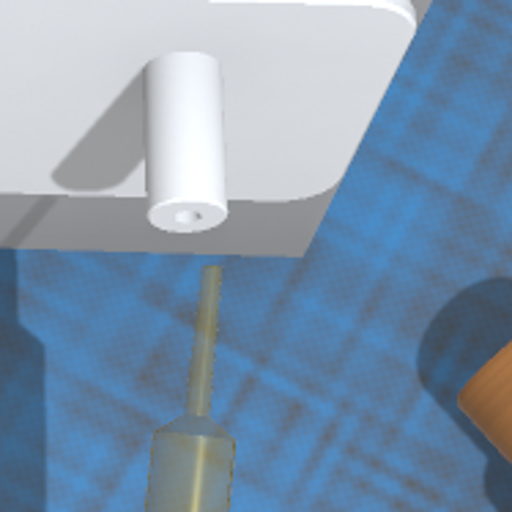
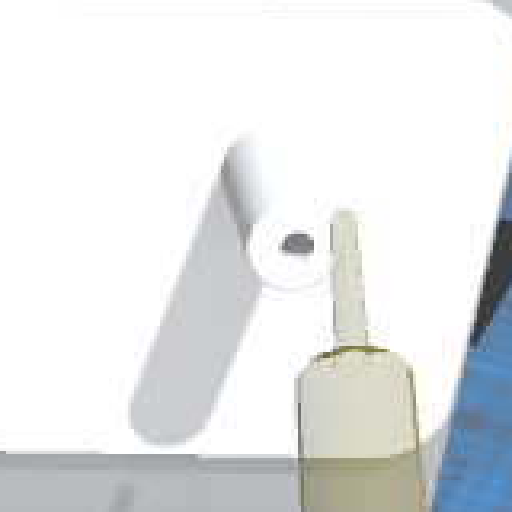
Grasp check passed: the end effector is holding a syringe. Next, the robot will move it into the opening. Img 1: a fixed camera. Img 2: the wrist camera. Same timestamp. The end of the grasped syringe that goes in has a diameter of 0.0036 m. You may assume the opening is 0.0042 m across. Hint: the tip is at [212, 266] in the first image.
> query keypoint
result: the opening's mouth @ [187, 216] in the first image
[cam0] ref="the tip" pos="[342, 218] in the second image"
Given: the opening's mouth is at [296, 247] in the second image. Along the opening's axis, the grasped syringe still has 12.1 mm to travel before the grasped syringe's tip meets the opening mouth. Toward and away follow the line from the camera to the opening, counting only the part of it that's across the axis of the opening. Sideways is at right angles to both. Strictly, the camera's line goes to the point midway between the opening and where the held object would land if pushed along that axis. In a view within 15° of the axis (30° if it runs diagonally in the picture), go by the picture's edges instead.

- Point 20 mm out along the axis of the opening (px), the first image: [191, 340]
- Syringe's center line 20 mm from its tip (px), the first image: [197, 403]
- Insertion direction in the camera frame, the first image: [0.03, -0.93, 0.37]
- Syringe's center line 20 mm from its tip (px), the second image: [351, 349]
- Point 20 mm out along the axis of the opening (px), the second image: [327, 324]
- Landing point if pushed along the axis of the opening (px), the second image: [322, 176]
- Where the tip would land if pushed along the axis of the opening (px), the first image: [209, 190]
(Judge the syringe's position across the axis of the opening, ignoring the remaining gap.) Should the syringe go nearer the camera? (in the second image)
No
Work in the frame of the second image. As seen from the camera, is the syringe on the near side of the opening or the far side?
near
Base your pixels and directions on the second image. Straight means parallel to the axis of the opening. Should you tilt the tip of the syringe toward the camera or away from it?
away
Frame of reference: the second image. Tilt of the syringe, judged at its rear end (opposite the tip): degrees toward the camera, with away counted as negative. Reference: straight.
-15°
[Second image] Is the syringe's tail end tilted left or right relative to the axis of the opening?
Left
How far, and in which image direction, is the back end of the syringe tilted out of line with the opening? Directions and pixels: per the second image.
13° to the left
